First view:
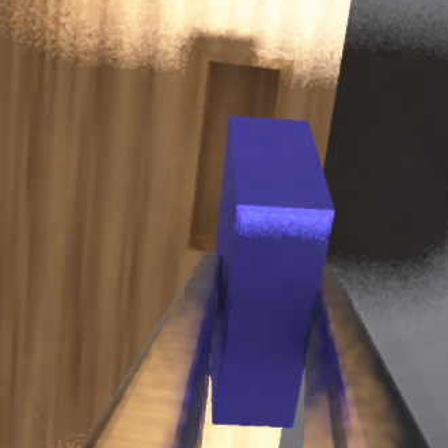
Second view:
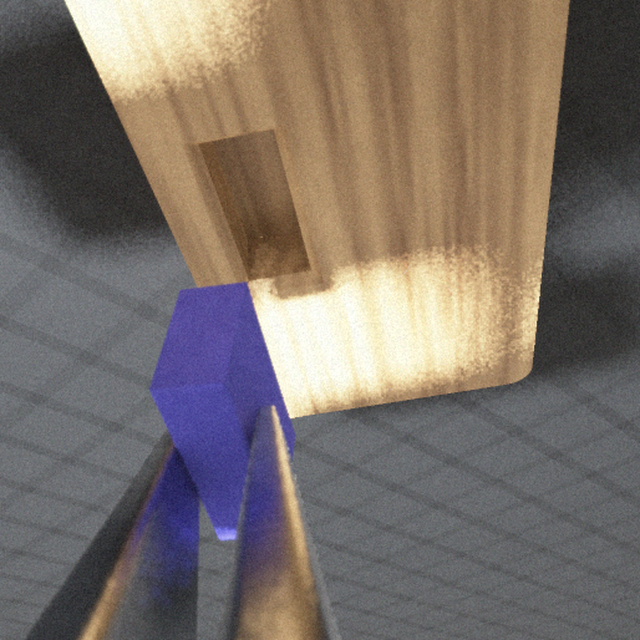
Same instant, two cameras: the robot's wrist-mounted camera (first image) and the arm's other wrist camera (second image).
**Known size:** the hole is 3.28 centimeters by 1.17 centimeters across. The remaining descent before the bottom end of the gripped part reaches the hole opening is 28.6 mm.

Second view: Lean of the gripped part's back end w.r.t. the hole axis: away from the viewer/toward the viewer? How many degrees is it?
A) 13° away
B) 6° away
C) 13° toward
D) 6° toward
C
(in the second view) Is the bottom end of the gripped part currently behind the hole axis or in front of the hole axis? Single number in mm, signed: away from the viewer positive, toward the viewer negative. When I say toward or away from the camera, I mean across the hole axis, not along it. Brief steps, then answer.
The second view: leading end at (242, 366), hole at (260, 221)
The first view: leading end at (254, 222), hole at (231, 165)
Let g be the gap along the axis, d the offset away from the second view's camera, and s the offset to the right in the second view
s ≈ -4.0 mm
In the second view it looks 20.9 mm out along the axis: 0.72 g + 0.7 d + 0.01 s = 20.9
In the first view it looks 6.9 mm out along the axis: 0.24 g - 0.95 d - 0.17 s = 6.9
Solving: g = 28.5 mm, d = 0.6 mm
Answer: 0.6
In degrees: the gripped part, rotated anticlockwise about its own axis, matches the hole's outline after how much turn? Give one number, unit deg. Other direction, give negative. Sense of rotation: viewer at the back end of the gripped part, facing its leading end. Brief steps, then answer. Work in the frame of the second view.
Across its leading end, its midline runs from (215, 368) to (270, 363)
Matched to the hole, that would run from (215, 368) to (270, 364)
So it's rolled about 2° anticlockwise
Answer: -2
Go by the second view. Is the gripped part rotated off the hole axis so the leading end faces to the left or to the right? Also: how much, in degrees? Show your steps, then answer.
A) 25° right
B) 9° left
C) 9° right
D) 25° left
Leading end at (242, 366)
20 mm back along its center line: (222, 466)
If it were straight, that would be at (247, 485)
The difference has a component of 23.7 px to the left
At about 7.39 px/mm, that's 23.7 / 7.39 = 3.2 mm
Its back end leans asin(3.2 / 20) = 9° that way, so its leading end points to the right
Answer: C
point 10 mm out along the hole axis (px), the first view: (229, 181)
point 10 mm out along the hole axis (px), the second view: (263, 267)
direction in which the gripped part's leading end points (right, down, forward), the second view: [0.08, -0.72, 0.69]
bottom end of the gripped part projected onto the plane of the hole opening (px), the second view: (237, 225)
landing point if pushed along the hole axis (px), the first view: (256, 168)
